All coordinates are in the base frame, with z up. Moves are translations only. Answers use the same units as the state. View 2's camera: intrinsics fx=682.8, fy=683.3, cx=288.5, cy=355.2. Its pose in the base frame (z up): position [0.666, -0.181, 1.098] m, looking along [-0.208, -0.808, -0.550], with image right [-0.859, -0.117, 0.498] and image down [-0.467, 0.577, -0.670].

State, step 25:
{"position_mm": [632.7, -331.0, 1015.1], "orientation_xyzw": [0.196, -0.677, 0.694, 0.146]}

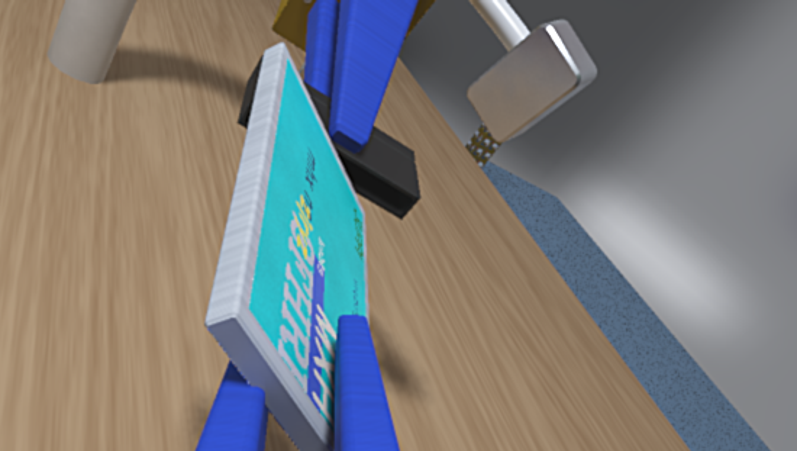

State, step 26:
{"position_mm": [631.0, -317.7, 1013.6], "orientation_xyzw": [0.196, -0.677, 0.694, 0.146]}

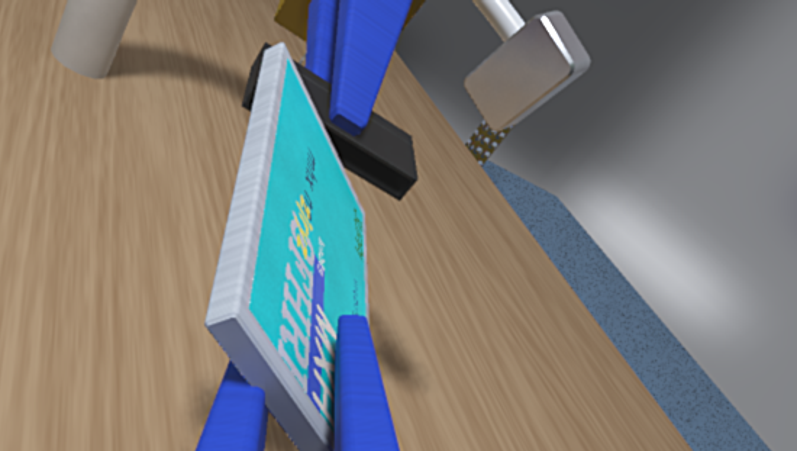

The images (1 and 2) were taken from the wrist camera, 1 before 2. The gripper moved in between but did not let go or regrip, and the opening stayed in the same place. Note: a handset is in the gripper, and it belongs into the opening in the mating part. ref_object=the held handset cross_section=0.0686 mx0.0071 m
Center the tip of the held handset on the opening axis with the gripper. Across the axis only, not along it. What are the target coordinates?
[619.8, -320.2, 1003.7]

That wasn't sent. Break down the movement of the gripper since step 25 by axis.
[-1.7, 13.3, -1.5]
